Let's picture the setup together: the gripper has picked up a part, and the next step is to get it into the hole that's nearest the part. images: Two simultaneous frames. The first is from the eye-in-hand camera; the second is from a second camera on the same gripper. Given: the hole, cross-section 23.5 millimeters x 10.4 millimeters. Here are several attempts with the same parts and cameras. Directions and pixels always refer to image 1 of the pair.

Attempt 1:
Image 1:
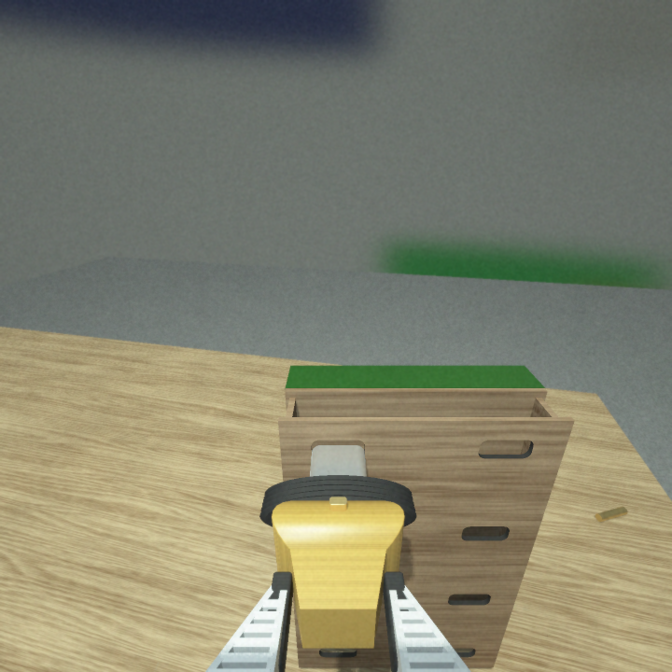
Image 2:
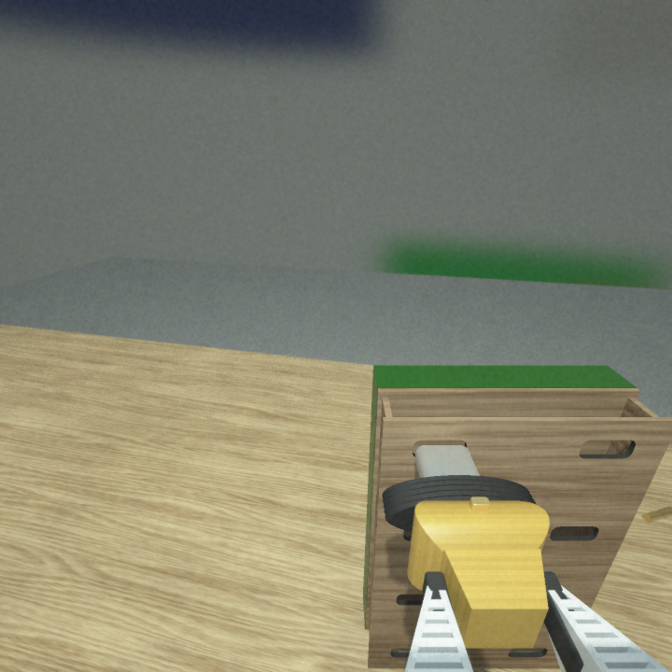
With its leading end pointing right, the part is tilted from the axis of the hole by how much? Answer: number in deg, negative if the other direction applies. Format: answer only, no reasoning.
0

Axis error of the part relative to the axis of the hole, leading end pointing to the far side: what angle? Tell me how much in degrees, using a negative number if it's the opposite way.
0

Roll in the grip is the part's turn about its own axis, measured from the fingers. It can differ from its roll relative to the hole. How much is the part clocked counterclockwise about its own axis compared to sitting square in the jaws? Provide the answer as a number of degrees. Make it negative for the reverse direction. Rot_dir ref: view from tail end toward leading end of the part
0

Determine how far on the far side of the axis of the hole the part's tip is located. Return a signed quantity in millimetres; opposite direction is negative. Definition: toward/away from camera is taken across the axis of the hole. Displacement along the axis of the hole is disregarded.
0

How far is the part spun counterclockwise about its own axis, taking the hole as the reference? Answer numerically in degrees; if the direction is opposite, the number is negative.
0

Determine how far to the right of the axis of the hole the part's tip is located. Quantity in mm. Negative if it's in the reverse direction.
0
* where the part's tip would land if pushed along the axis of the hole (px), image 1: (338, 449)

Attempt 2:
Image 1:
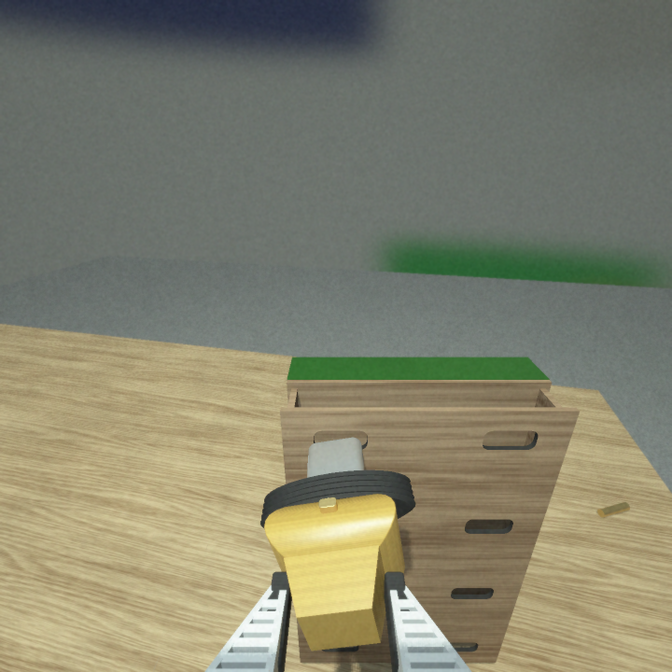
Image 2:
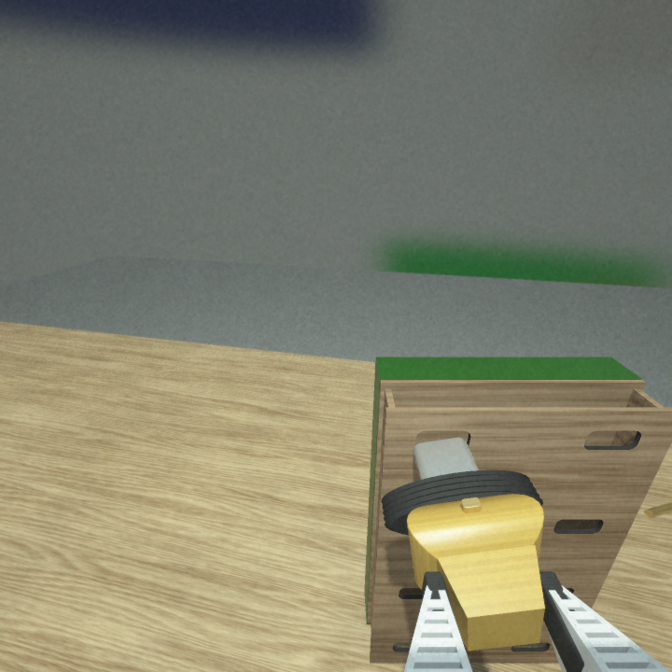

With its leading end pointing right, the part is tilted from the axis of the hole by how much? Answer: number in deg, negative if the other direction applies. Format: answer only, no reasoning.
-1

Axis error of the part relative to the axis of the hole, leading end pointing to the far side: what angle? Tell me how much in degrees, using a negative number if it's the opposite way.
-3

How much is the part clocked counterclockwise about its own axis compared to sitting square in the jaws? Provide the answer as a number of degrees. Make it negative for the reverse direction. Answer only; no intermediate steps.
10

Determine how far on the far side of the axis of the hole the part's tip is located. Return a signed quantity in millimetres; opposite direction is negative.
2

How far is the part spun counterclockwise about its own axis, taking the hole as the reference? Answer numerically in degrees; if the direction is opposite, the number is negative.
10

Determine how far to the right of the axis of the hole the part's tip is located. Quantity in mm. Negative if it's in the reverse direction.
-2
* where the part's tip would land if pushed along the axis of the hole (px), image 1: (335, 443)

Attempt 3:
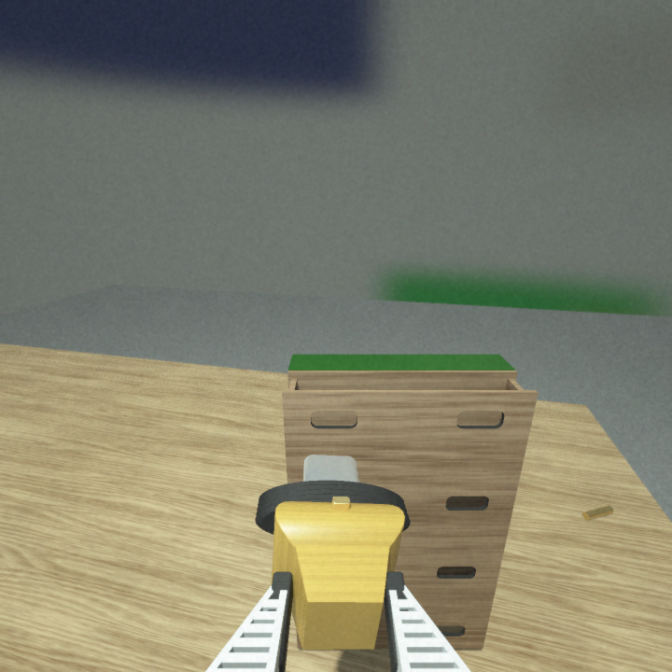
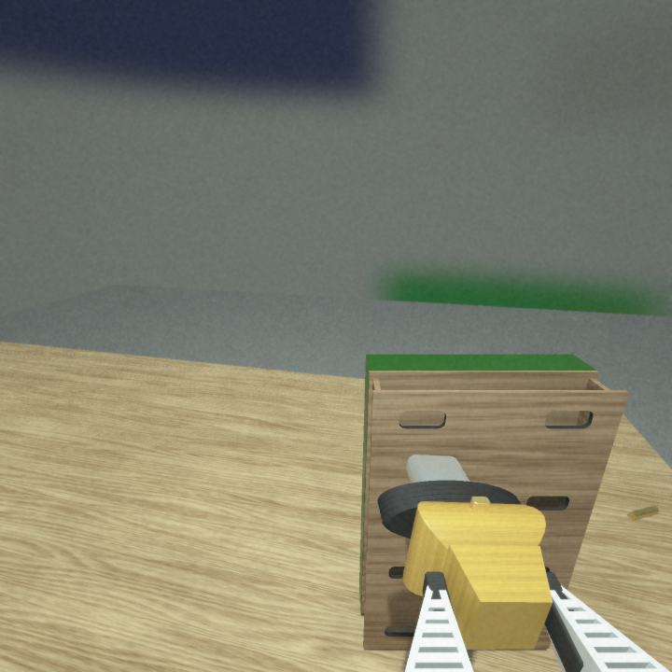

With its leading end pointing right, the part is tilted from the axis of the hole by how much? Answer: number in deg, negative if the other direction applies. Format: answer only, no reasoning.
-4

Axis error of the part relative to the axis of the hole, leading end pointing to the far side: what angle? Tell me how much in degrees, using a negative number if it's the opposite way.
2

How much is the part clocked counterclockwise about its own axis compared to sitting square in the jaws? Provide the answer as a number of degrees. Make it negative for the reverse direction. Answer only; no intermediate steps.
-6

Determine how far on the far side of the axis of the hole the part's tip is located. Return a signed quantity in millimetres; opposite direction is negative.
5

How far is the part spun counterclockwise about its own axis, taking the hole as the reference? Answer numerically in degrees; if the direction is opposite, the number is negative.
-6

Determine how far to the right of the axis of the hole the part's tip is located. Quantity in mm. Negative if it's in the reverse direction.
-1
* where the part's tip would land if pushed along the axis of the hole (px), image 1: (330, 427)
